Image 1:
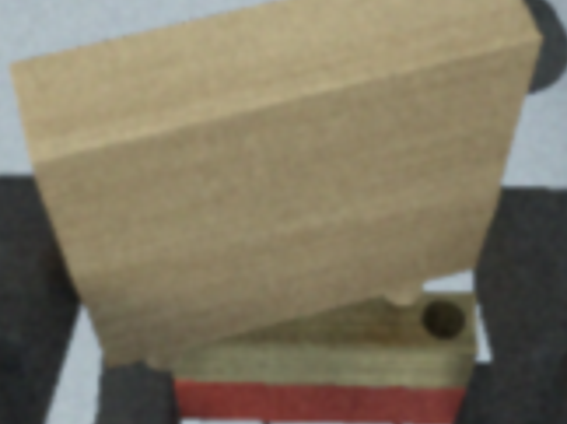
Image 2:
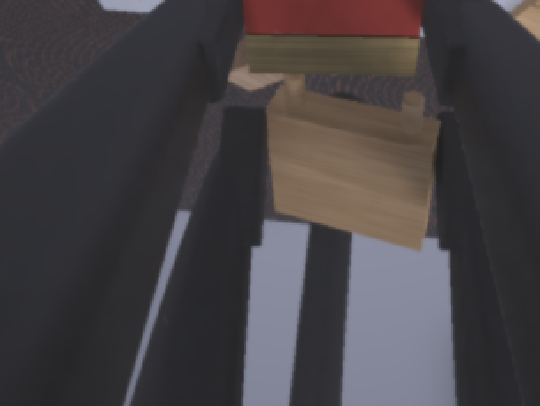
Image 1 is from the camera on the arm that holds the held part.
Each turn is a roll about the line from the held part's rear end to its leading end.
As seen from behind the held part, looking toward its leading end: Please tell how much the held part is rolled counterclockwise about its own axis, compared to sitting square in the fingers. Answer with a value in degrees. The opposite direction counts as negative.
17
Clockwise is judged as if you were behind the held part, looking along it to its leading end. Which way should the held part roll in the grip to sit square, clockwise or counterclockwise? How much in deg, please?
Clockwise, 17°
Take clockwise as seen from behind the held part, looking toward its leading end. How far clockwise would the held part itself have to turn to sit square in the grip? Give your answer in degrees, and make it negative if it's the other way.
17
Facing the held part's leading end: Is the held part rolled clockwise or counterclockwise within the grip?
Clockwise
